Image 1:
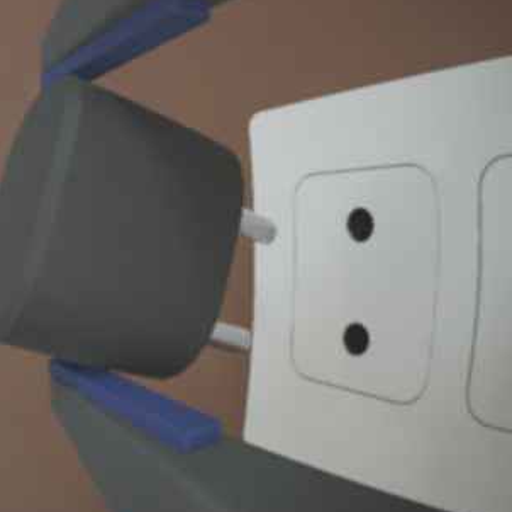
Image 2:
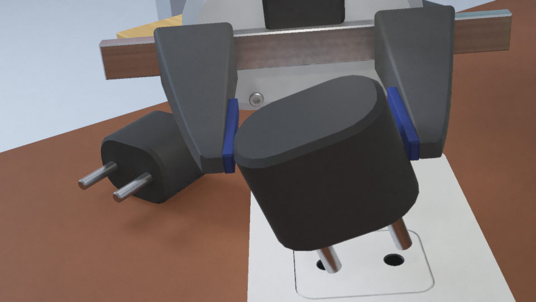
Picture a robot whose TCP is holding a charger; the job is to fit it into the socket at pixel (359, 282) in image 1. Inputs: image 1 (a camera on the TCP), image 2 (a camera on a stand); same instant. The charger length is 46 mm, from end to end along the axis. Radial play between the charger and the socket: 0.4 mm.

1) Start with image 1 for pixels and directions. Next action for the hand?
Tilt the charger's rear end 19 deg down in the image, pivoting on its tip. Move the charger 0.22 cm down in the image and 1.39 cm towards the camera. Then guide it straight in.

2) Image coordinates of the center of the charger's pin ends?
(258, 288)

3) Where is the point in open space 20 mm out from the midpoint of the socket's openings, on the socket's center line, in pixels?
(293, 296)

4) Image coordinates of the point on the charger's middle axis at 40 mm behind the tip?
(52, 215)

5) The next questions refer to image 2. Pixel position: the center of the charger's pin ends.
(369, 257)

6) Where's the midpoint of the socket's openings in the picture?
(360, 261)

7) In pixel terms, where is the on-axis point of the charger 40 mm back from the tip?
(313, 135)

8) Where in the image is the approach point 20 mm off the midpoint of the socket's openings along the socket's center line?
(359, 201)

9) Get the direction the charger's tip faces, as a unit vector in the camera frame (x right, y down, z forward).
[0.39, 0.77, 0.50]

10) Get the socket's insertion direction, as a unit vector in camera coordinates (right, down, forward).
[0.08, 0.88, 0.46]

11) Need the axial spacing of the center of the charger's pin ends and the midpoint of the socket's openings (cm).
1.19 cm

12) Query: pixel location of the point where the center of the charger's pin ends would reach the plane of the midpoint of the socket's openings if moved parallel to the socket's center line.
(369, 293)

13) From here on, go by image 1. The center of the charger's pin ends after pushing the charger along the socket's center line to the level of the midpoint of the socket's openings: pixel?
(297, 281)
